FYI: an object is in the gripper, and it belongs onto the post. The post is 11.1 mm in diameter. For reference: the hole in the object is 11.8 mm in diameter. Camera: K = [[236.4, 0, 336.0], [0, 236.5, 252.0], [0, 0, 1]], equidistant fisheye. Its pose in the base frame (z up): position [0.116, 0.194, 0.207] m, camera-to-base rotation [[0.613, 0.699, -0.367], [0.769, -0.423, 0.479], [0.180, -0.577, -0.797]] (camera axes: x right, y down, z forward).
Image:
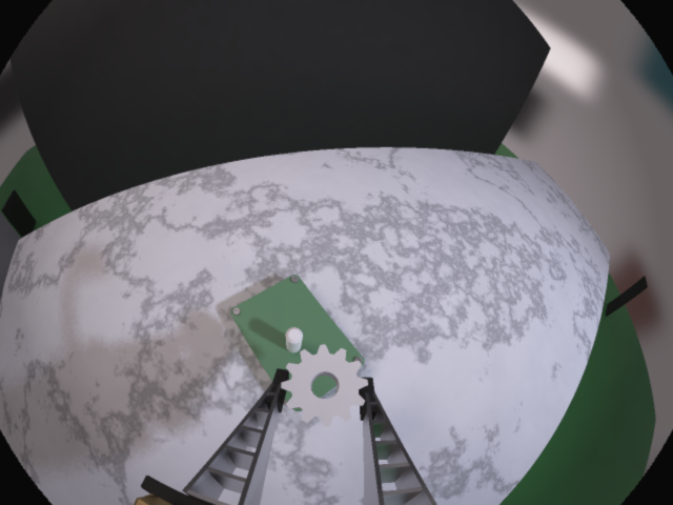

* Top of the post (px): (294, 334)
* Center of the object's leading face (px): (324, 387)
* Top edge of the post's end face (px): (294, 329)
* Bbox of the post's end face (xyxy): [288, 329, 300, 340]
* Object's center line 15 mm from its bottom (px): (324, 385)
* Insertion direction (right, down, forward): [-0.18, 0.58, 0.80]
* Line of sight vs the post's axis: 16 degrees
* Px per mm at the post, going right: 1.6
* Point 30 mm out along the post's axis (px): (295, 319)
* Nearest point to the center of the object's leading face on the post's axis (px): (295, 317)
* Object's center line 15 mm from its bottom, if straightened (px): (329, 385)
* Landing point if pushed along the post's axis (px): (316, 390)

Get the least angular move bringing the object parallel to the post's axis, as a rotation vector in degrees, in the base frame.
[-5, 5, 0]

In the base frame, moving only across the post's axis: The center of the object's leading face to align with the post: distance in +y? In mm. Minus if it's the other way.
9.7

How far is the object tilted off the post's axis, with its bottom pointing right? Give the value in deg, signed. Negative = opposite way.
7

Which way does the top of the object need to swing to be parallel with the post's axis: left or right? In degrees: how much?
Right, 7 degrees

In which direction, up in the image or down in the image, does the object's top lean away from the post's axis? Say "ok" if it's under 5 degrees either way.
ok

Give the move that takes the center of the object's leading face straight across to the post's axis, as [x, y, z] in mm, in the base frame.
[-37.0, 9.7, 0.0]

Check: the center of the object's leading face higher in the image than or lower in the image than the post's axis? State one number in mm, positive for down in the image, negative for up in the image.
35.0

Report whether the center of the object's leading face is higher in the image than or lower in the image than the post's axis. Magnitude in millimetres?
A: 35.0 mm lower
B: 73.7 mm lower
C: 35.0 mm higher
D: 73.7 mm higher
A

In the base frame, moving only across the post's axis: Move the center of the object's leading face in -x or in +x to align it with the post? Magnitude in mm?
-x, 37.0 mm

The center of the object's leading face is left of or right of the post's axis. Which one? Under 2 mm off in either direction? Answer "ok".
Right

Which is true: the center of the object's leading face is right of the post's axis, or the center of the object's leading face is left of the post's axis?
Right
